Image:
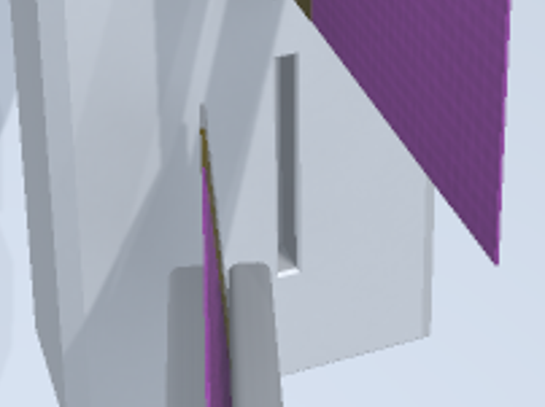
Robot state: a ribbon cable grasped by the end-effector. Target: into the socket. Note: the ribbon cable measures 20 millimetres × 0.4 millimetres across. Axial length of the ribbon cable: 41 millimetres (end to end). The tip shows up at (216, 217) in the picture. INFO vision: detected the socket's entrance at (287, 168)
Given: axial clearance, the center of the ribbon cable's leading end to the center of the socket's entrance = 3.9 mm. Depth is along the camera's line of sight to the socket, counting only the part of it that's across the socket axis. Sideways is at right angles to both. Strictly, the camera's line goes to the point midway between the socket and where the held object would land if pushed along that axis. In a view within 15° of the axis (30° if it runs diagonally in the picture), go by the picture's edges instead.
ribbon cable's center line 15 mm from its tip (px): (219, 328)
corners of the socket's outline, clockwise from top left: (277, 59), (296, 55), (297, 270), (279, 274)
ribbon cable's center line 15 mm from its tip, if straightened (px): (278, 337)
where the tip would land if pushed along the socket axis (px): (202, 189)
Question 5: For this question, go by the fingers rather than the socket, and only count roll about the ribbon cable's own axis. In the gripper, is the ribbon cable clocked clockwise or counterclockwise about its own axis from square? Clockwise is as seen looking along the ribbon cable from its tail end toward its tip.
counterclockwise
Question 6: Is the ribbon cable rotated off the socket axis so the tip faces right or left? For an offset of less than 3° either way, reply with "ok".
right
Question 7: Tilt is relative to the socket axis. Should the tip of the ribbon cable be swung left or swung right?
It should be swung left.
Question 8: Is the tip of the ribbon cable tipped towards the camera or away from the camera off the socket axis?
away
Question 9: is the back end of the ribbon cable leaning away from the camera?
no
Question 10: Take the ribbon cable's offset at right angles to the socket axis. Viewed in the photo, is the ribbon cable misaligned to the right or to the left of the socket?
Left
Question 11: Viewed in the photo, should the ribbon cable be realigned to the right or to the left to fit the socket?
Right
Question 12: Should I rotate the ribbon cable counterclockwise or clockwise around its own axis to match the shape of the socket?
clockwise
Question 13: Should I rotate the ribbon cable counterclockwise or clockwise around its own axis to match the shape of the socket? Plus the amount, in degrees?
4° clockwise
